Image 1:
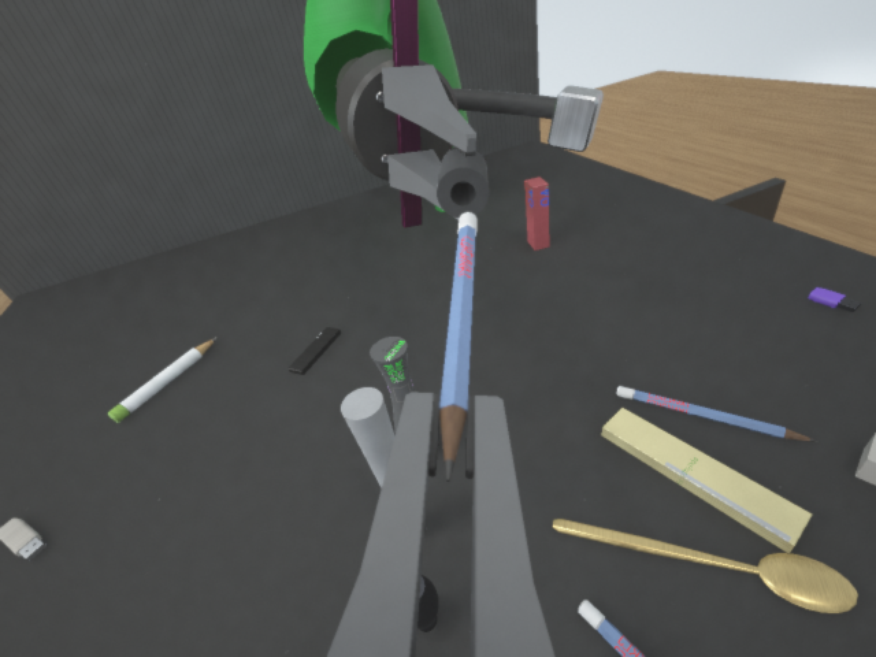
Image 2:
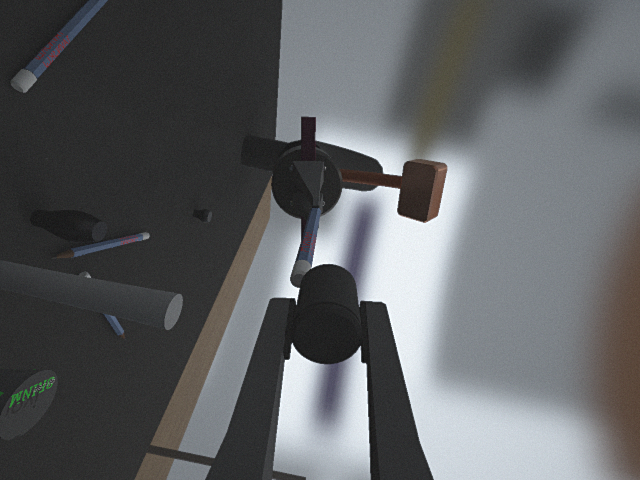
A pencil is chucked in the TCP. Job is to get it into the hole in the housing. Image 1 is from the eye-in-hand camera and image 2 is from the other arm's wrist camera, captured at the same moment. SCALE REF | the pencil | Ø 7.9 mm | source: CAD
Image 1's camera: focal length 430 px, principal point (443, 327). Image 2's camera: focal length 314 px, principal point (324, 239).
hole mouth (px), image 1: (462, 193)
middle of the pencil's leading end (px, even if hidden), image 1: (468, 219)
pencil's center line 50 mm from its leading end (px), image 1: (463, 284)
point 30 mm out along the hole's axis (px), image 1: (462, 226)
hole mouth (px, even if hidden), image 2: (328, 289)
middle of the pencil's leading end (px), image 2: (299, 280)
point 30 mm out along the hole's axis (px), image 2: (329, 256)
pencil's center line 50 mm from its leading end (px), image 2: (309, 237)
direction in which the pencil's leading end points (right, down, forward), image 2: [-0.03, 0.34, -0.94]
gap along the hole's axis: 0.8 mm
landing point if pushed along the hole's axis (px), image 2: (299, 281)
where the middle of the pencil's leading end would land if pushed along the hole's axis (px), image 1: (468, 218)
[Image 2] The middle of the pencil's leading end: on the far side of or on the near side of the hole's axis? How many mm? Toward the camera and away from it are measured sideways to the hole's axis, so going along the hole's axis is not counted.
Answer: near side, 1.8 mm
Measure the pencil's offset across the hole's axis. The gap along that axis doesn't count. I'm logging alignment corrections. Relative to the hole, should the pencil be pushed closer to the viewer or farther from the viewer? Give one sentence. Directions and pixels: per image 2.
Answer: It should be pushed farther from the viewer.
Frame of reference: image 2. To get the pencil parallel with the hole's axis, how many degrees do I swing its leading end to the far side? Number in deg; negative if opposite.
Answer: 2
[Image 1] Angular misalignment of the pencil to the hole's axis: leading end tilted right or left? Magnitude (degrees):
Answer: right, 2 deg
